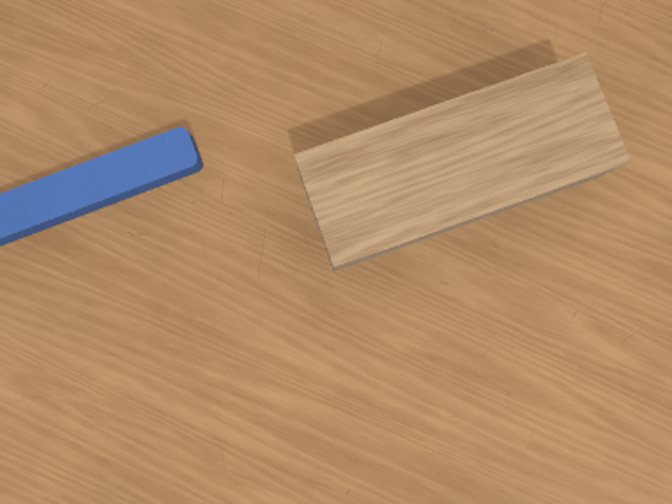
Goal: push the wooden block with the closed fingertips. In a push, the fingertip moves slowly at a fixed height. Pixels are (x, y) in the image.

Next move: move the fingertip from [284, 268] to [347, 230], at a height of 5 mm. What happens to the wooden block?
It slides along with almost no turn.
